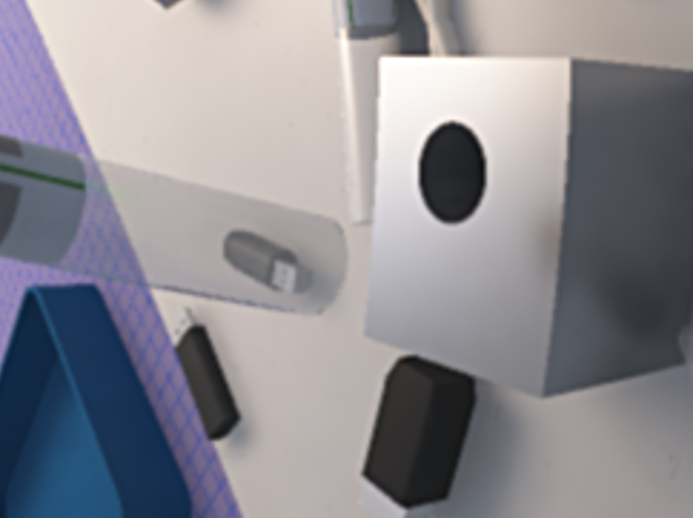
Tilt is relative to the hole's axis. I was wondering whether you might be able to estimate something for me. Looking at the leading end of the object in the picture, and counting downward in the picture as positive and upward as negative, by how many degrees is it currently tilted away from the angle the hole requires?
+12°

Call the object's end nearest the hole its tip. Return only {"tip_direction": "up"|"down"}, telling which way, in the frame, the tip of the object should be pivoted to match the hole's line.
{"tip_direction": "up"}

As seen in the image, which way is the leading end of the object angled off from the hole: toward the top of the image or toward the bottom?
bottom

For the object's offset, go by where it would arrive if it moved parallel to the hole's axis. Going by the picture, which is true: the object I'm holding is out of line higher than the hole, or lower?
lower

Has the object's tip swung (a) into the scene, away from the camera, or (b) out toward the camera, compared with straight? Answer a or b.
a
